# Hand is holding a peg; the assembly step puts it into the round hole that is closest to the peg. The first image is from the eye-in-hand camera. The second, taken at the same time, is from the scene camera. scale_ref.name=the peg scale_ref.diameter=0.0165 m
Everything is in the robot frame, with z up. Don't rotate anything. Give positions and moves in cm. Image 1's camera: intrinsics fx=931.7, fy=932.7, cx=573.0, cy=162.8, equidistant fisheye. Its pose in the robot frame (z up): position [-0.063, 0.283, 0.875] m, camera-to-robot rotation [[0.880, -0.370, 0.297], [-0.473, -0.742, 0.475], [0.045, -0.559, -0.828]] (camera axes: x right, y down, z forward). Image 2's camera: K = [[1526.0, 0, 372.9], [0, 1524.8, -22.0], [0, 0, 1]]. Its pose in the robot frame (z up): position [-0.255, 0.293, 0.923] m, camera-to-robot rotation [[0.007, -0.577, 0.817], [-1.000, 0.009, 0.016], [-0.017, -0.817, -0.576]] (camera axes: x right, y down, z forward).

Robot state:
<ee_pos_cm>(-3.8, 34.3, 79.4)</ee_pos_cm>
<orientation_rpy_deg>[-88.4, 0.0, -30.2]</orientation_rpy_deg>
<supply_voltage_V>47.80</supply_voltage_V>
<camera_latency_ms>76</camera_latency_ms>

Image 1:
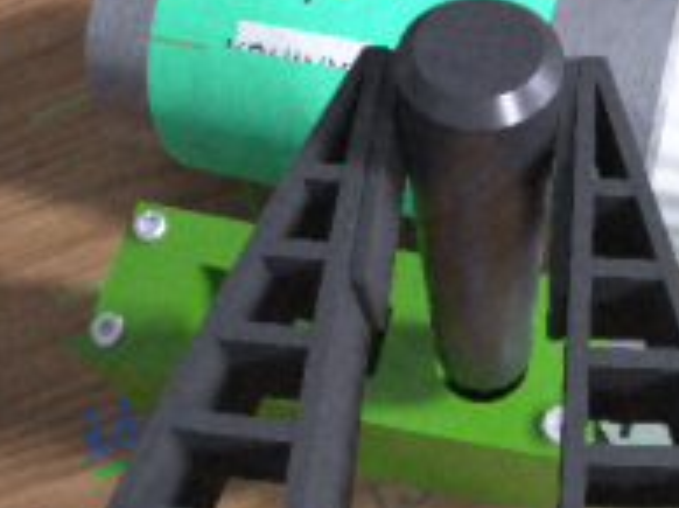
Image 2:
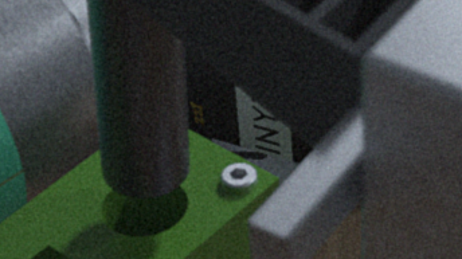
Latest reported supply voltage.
47.80 V
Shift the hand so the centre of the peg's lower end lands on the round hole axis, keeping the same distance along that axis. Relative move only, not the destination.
(0.0, 0.1, 0.0)
